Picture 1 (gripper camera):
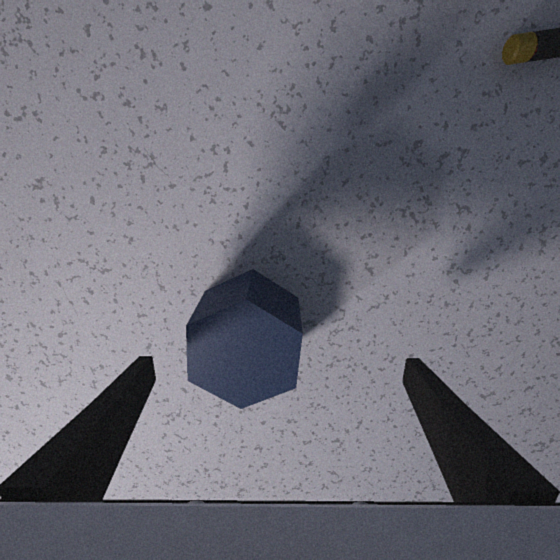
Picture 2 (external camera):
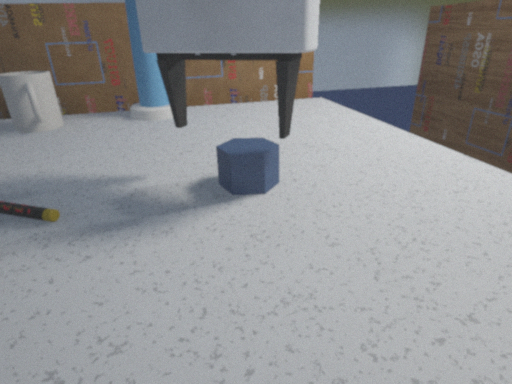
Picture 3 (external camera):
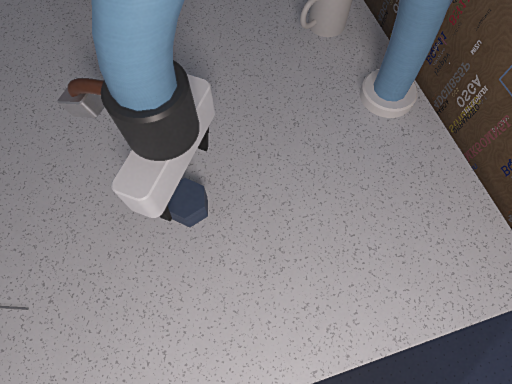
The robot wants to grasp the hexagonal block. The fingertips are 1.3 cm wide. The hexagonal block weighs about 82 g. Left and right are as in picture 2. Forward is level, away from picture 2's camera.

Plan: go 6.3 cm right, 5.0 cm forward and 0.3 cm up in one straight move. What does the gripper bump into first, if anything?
Nothing
